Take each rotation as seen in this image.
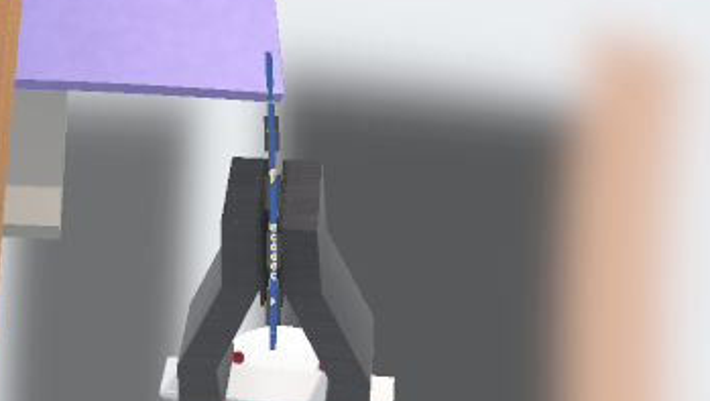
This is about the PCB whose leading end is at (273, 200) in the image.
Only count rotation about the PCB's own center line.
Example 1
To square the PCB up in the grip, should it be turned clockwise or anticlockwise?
clockwise
